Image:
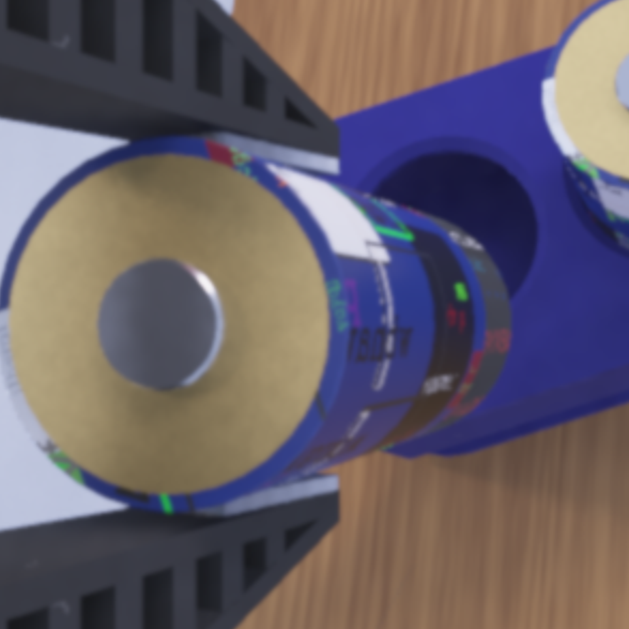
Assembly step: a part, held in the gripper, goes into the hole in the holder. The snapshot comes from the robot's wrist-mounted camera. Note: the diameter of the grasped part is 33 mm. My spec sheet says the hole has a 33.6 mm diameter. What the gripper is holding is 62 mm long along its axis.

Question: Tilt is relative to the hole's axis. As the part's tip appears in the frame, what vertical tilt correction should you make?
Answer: Tip tilted down
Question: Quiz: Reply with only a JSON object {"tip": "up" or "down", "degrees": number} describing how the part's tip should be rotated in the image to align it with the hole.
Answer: {"tip": "down", "degrees": 13}
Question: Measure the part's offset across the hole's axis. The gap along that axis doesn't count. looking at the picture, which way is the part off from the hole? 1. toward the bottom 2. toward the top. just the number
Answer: 1
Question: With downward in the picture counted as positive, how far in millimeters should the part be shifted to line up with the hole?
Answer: -20.9 mm
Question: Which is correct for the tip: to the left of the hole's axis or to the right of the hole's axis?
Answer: Right
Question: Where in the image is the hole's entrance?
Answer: [441, 235]
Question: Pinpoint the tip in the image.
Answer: [403, 324]
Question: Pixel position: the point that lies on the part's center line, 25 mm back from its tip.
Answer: [334, 324]
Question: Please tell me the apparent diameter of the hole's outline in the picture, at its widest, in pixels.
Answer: 193
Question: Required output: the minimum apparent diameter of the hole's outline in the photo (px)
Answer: 176
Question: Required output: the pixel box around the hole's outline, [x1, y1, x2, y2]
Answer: [349, 146, 535, 329]
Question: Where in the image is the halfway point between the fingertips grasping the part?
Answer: [300, 324]
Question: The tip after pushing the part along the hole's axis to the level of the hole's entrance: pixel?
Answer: [446, 353]
